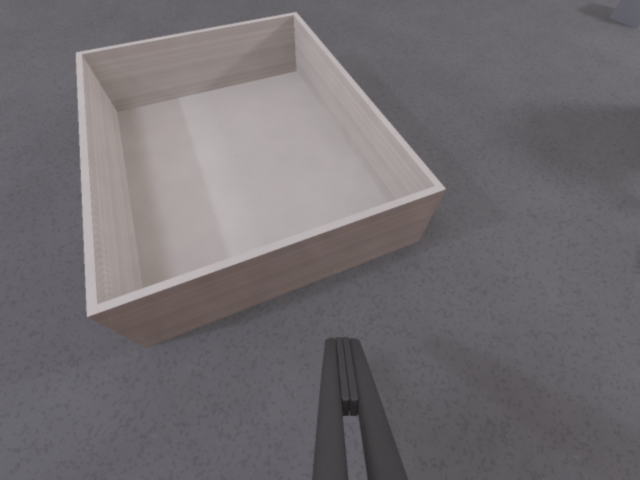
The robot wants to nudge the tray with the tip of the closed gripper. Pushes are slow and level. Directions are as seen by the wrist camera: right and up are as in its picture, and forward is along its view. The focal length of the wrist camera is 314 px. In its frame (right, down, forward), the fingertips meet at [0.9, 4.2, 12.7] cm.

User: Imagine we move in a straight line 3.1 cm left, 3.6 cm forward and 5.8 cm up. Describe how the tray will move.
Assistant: It slides along with almost no turn.

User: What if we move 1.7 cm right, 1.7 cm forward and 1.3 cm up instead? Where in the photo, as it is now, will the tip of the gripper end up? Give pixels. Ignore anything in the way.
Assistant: [377, 303]

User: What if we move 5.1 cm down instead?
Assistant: [342, 469]

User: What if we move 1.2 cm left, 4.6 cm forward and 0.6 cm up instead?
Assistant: [314, 305]

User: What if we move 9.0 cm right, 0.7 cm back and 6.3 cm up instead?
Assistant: [579, 184]

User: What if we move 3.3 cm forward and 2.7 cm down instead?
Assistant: [337, 375]

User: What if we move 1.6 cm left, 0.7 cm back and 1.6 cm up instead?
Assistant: [301, 308]
